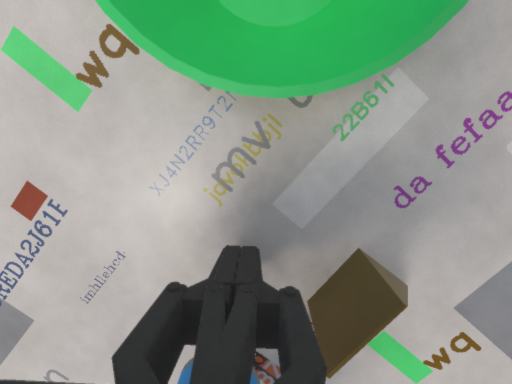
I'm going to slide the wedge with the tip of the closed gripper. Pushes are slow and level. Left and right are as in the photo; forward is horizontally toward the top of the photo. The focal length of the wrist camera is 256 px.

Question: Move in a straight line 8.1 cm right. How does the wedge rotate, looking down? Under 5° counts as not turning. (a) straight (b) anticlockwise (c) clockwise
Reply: c

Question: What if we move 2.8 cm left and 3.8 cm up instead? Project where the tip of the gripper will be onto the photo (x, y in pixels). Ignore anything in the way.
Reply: [157, 315]
